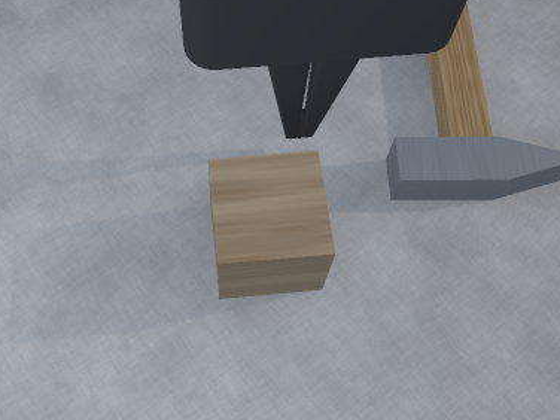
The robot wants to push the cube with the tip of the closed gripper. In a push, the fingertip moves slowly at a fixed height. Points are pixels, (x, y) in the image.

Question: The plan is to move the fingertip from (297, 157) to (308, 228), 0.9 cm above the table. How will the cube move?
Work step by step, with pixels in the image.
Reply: In the image, it goes mostly down.
The center of mass is at (267, 226). Projected to the push's height, it's at (265, 240).
The push's line passes right of the center of mass.
Pushing down, right of the center of mass, turns it clockwise.
Answer: It slides, and turns clockwise by about 20° (seen from above).
